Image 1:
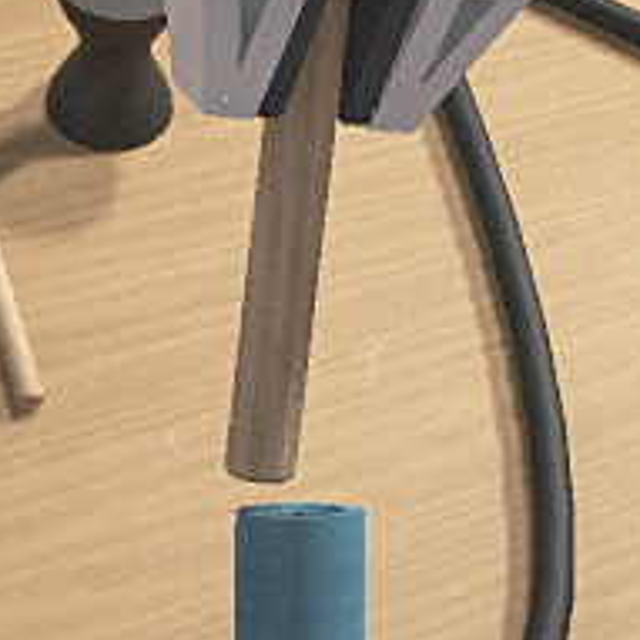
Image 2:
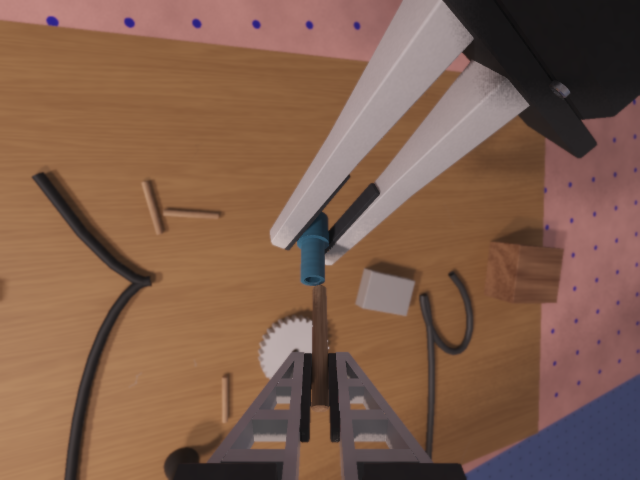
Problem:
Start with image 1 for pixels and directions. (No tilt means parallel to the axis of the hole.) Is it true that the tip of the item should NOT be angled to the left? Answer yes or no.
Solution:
yes
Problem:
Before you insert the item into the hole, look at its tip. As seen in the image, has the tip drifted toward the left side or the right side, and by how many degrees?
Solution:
The left side, 6 degrees
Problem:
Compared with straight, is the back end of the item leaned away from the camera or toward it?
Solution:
Toward the camera
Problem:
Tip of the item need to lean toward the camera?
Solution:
Yes
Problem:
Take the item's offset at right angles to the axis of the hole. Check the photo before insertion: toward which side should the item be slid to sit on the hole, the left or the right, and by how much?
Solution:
The right, 2.5 mm
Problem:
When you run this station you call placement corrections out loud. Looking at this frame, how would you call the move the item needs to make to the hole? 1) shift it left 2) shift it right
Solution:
2
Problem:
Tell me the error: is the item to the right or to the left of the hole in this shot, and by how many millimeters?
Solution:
To the left, 2.5 millimeters
